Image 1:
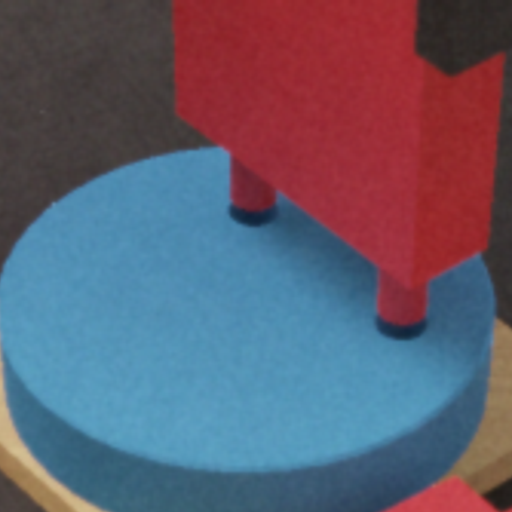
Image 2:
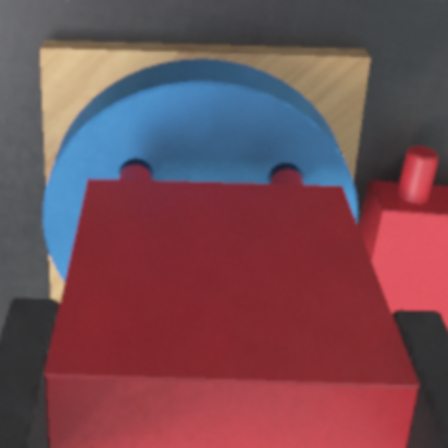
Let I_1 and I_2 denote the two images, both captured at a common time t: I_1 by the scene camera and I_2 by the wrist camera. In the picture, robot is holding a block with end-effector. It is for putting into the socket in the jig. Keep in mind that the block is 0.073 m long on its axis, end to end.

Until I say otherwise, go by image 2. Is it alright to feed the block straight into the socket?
Yes. It's lined up and straight, so guide it straight in.
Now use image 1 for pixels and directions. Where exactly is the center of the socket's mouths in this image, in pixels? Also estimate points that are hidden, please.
x=326, y=265
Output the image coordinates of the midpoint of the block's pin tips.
x=326, y=253
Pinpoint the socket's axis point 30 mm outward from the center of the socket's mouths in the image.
x=330, y=106
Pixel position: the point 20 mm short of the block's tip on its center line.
x=329, y=149
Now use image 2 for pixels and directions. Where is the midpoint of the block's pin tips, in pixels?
x=210, y=180
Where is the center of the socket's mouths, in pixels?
x=210, y=175
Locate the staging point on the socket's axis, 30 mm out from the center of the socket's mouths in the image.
x=215, y=246
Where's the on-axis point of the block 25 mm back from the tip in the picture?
x=215, y=239
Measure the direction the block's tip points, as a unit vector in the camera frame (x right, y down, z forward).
[0.02, -0.39, 0.92]
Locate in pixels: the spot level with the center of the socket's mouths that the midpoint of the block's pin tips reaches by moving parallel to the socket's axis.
x=210, y=175
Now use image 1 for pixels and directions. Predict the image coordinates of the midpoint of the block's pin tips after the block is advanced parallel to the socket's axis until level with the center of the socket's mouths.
x=326, y=265
